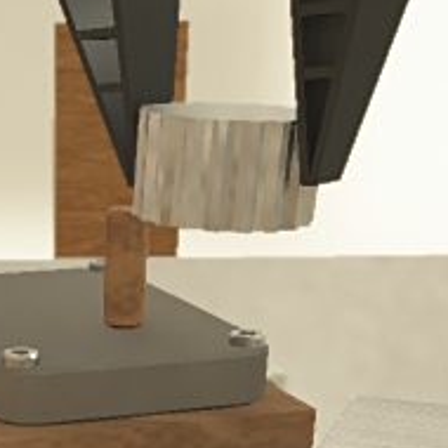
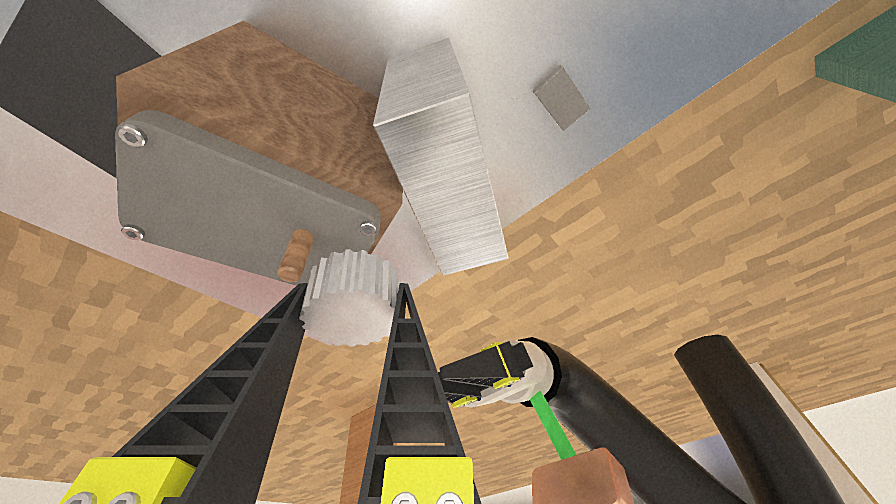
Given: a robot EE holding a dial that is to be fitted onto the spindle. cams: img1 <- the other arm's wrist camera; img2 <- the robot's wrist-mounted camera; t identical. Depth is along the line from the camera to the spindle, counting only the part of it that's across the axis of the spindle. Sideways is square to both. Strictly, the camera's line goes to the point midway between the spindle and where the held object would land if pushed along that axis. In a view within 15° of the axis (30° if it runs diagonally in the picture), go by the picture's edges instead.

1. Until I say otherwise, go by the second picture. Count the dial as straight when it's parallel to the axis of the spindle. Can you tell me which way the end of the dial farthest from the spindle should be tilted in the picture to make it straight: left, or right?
Left

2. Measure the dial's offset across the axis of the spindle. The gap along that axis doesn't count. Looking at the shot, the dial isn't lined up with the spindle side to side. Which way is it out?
Right

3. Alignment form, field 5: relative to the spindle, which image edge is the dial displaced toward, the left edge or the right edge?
Right edge
